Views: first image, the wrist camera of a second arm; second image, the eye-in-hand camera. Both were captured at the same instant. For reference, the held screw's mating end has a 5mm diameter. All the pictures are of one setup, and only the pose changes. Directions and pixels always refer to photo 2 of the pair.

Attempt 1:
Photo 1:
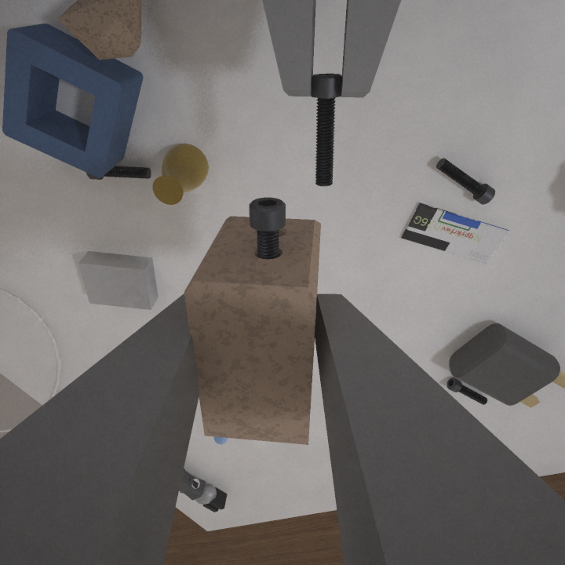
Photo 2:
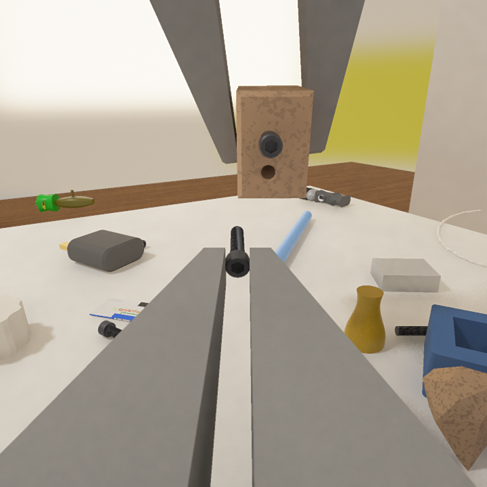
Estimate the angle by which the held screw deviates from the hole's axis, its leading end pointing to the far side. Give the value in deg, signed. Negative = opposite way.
0.1
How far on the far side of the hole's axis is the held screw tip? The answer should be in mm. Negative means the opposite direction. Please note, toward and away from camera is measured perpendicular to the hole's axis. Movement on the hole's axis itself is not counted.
20.4
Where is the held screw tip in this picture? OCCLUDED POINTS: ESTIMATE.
[237, 231]
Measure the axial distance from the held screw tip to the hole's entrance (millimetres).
5.9 mm

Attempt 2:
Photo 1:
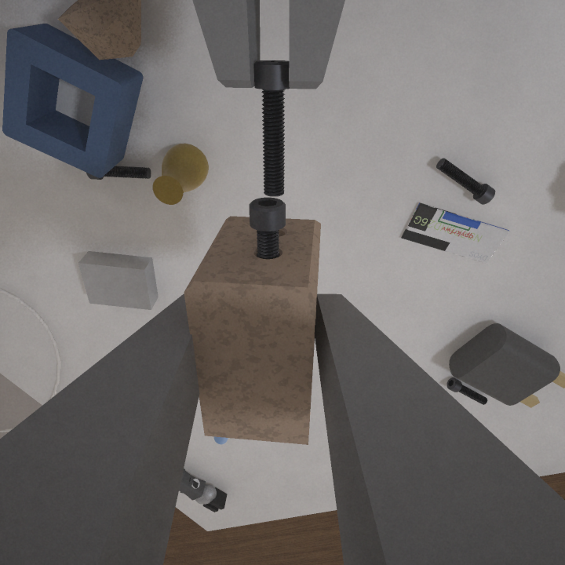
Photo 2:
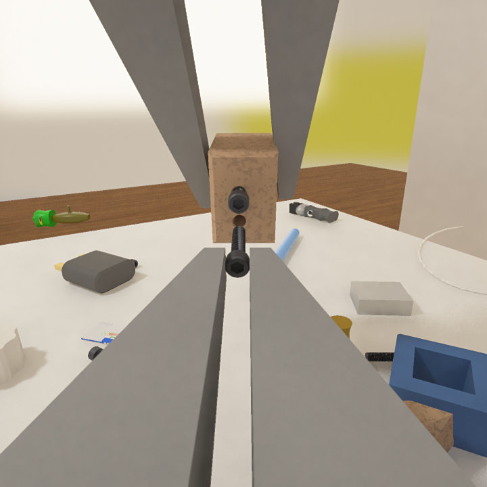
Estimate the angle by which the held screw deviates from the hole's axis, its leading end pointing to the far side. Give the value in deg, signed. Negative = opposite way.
0.0
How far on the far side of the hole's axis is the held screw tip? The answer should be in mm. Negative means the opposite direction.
0.0
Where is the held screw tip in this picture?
[239, 231]
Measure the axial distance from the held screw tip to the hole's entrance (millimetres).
9.8 mm

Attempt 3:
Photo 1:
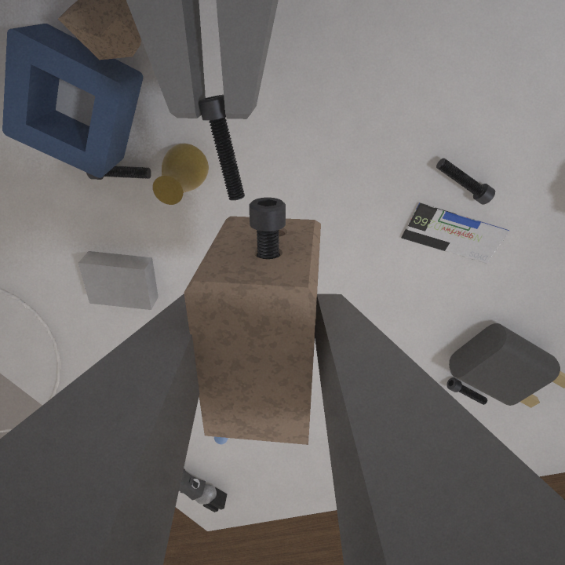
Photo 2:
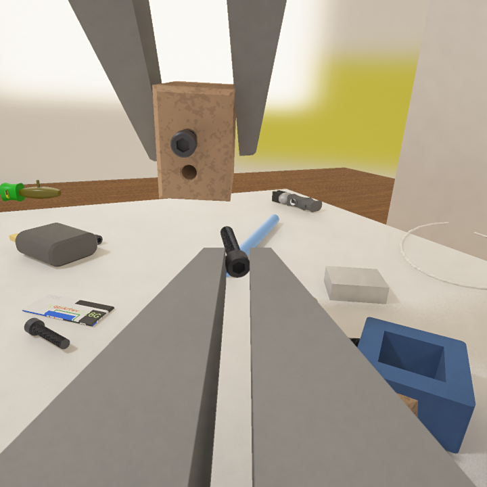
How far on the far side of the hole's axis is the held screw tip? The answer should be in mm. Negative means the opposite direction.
17.5
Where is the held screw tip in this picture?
[226, 231]
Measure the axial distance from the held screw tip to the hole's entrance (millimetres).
0.6 mm

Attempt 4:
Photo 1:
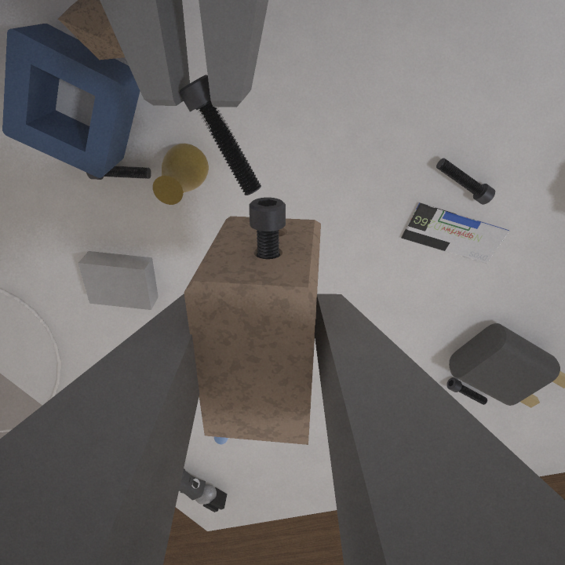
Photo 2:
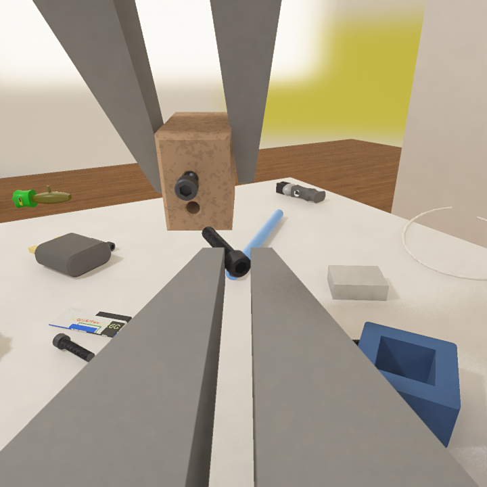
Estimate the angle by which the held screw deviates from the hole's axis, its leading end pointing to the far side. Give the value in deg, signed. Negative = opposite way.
9.4
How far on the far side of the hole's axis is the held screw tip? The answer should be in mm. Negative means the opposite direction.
4.0
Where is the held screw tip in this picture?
[207, 232]
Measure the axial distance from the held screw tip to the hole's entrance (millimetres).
8.2 mm

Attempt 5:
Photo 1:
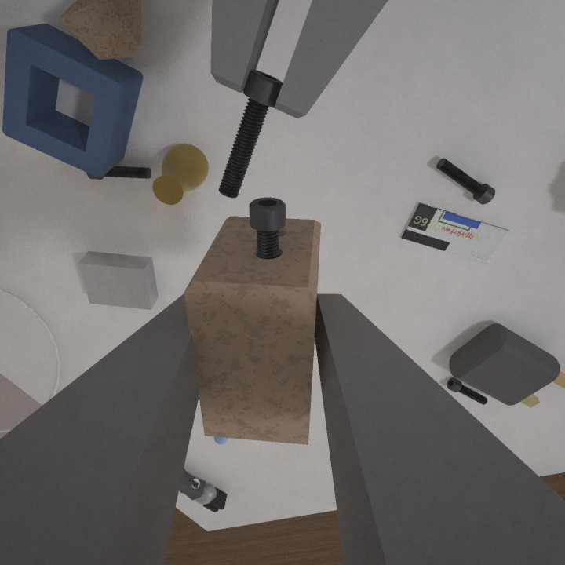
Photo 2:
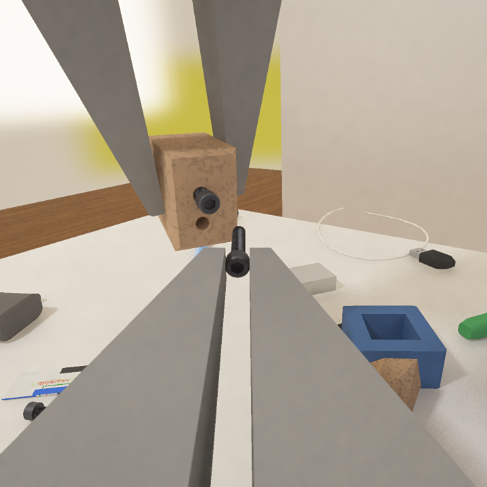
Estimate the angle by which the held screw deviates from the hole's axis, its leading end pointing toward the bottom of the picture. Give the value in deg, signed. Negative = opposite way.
-0.9
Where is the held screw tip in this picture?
[239, 231]
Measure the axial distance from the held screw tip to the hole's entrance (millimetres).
8.8 mm
